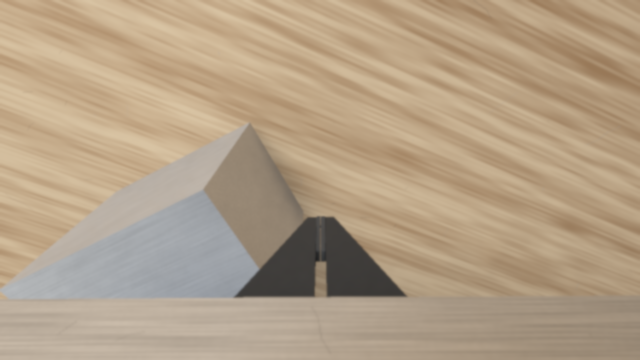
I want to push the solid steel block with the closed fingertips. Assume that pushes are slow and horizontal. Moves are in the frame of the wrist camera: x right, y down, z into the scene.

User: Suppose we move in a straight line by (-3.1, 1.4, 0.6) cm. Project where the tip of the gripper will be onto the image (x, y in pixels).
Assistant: (230, 259)

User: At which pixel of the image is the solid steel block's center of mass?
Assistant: (186, 241)

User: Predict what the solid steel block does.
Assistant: It slides along with almost no turn.

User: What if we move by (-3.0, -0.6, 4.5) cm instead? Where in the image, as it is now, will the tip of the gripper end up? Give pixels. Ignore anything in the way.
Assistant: (253, 197)

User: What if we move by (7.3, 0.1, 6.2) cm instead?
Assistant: (466, 209)

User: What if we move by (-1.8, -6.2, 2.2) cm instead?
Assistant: (273, 55)

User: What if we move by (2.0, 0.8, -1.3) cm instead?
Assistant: (390, 252)

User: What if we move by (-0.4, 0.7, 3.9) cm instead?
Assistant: (311, 226)

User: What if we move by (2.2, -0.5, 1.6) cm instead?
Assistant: (379, 203)

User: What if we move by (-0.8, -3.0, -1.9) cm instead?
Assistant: (293, 121)

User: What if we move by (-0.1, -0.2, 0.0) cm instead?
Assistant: (316, 214)
